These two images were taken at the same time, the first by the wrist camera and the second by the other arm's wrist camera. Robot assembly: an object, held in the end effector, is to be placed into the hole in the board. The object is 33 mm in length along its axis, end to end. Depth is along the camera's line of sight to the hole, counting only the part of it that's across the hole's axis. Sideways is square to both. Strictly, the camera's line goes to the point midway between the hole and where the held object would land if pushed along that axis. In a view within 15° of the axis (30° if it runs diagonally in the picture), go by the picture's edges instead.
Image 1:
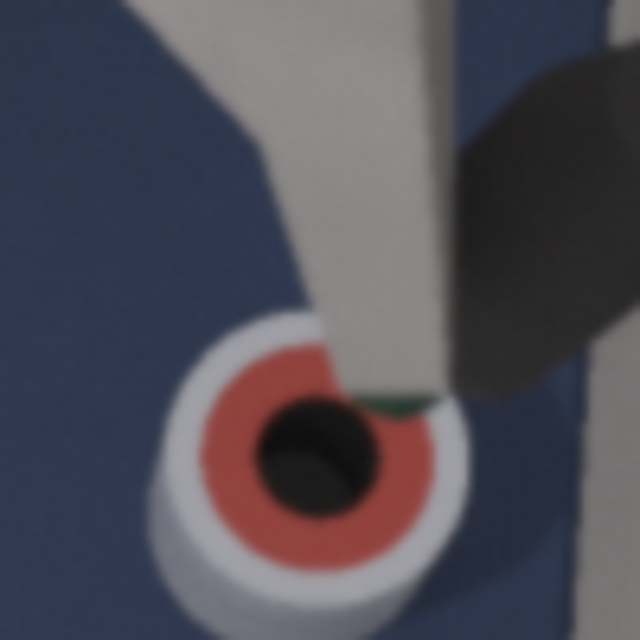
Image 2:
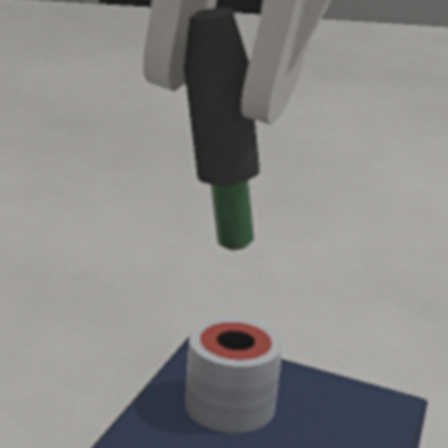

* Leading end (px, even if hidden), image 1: [388, 363]
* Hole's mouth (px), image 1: [318, 457]
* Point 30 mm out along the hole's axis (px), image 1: [403, 268]
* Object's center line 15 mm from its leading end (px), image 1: [507, 262]
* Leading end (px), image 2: [236, 245]
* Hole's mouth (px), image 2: [235, 340]
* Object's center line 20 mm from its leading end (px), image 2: [221, 111]
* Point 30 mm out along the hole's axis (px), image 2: [252, 156]
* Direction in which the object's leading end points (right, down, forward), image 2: [0.12, 0.88, 0.46]
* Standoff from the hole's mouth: 16.0 mm
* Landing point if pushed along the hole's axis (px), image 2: [228, 339]
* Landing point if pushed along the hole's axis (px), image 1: [344, 455]
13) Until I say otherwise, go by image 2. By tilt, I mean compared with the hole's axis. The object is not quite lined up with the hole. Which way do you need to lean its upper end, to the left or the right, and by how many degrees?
To the right, 10°
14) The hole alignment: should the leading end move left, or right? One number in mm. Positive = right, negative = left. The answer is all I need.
1.2
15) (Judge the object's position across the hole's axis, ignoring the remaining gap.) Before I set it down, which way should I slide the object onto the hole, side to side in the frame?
Right
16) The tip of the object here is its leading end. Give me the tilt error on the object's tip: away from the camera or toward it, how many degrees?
Toward the camera, 3°
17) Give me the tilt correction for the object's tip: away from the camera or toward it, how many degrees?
Away from the camera, 3°
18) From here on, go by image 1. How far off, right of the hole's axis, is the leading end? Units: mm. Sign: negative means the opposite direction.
1.1
